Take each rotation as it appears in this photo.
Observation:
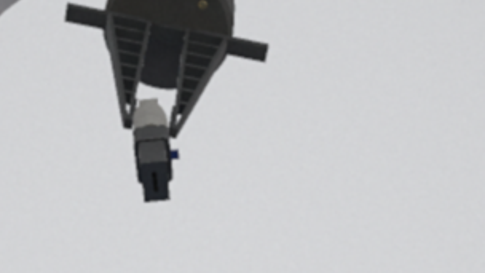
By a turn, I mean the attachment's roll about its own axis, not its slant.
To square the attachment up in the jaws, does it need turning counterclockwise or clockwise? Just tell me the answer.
clockwise

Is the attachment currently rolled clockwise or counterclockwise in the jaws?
counterclockwise
